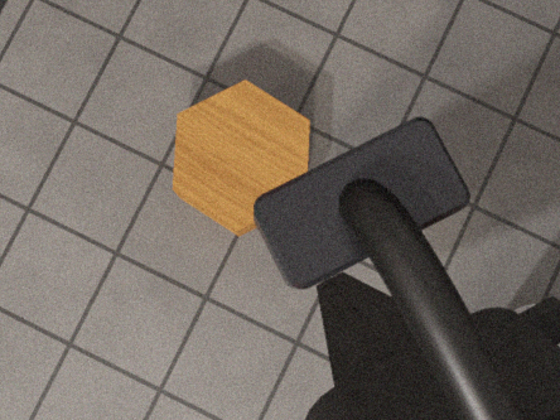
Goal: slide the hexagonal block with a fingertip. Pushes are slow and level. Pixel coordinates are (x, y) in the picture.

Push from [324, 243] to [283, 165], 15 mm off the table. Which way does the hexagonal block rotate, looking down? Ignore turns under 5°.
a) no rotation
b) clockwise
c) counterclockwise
c
